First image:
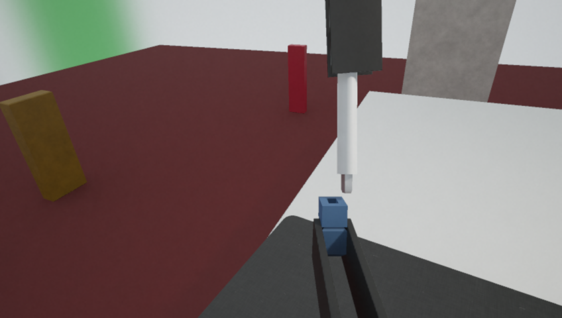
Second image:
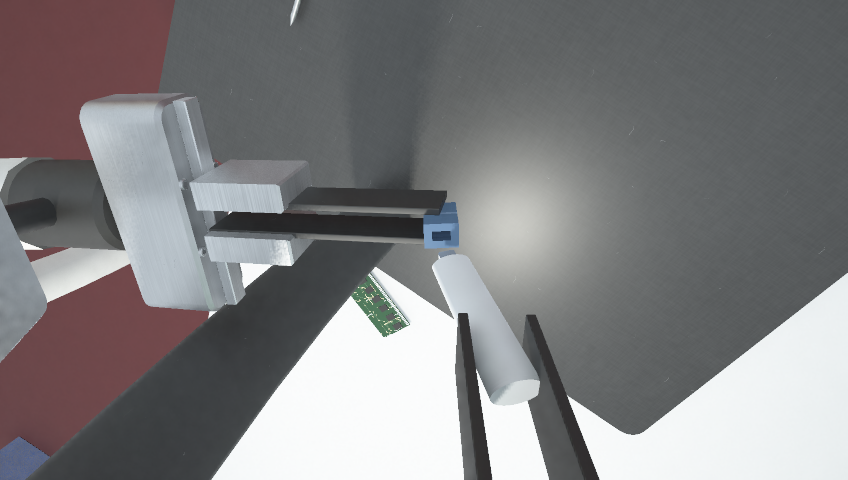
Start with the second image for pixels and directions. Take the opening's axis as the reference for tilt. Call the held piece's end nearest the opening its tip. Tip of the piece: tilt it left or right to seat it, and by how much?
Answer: Right by 12°

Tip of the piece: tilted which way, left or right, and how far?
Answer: 12° to the left

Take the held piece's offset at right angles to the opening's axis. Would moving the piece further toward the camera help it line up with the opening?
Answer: Yes

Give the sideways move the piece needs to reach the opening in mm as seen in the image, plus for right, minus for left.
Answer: -1 mm

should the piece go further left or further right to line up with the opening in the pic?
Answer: further left

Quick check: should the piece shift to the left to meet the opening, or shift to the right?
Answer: It should shift to the left.

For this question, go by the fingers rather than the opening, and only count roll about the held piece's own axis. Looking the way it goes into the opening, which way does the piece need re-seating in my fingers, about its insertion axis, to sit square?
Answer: Clockwise
